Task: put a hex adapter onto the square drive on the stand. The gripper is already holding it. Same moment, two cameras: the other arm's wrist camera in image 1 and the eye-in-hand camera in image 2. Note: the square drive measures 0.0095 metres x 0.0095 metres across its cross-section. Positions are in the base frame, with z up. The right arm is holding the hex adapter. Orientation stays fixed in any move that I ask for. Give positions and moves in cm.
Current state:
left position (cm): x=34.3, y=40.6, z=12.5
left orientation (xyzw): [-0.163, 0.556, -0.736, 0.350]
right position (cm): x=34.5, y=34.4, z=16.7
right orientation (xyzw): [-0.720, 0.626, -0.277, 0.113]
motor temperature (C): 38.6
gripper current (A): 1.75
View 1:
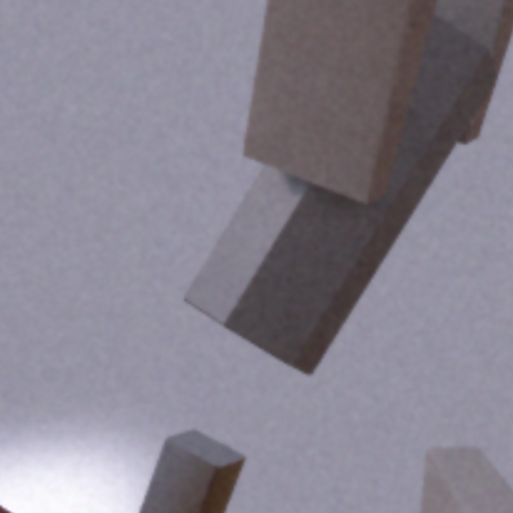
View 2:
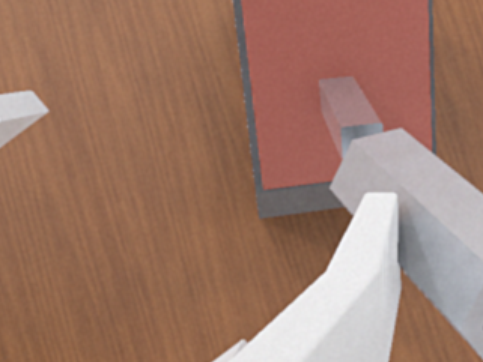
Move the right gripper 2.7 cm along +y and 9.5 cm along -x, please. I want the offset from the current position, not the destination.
x=-9.5, y=2.7, z=0.0
